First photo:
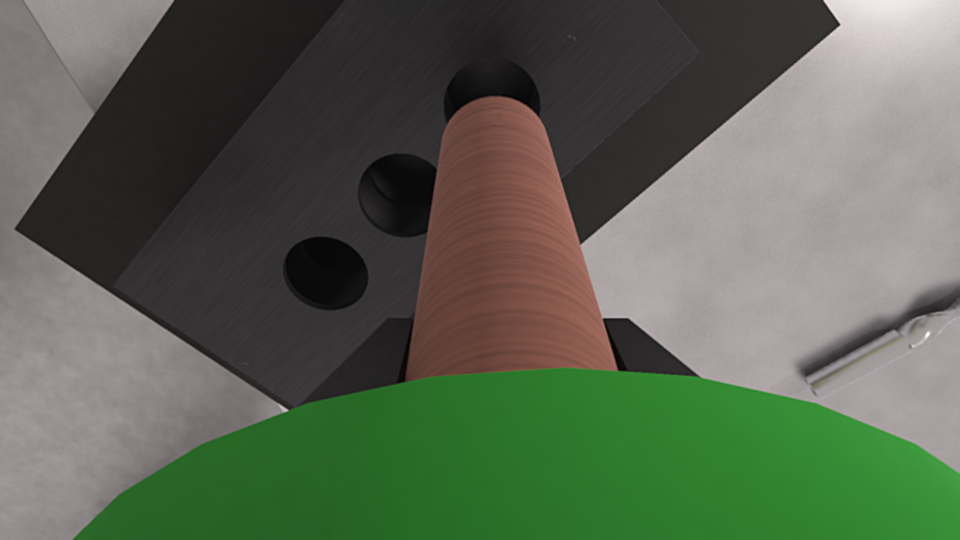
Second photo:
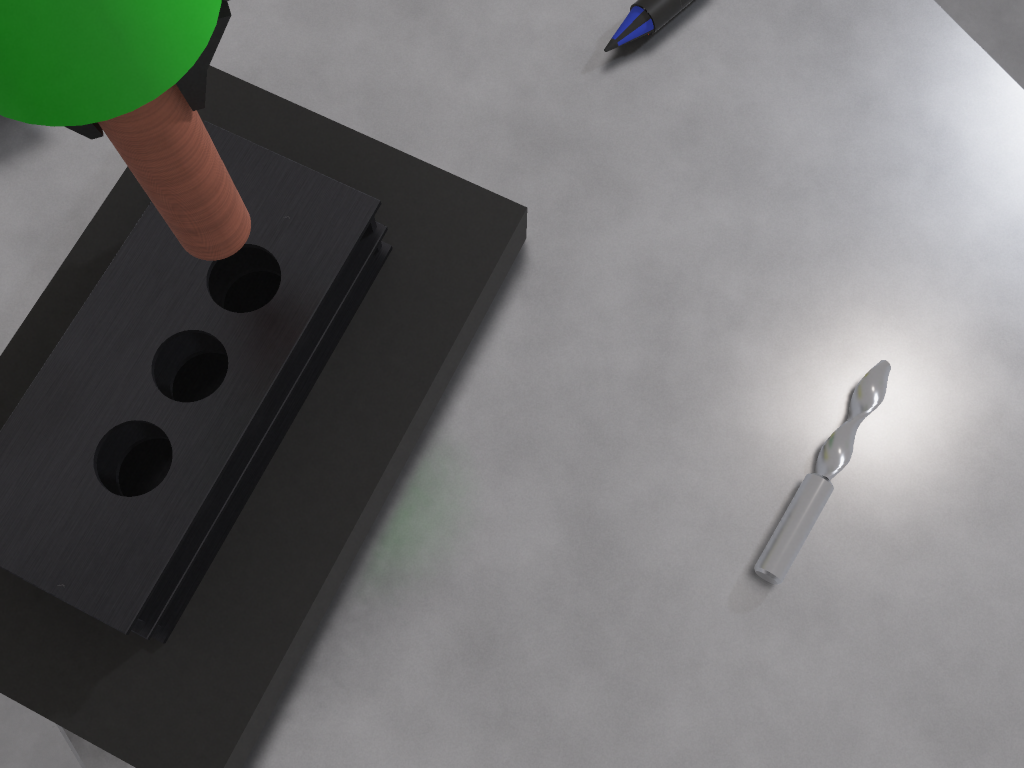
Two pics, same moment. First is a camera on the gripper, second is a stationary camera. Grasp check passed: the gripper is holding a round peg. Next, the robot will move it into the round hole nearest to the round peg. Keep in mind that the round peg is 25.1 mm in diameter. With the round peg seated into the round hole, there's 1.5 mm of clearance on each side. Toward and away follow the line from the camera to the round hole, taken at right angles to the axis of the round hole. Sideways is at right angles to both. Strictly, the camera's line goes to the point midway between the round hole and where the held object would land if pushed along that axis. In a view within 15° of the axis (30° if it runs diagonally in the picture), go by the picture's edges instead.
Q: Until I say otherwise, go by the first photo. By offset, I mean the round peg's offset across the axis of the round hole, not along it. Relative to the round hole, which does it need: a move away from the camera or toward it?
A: away
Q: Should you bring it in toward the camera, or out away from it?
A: Out away from it
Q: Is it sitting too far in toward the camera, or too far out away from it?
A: Too far in toward the camera
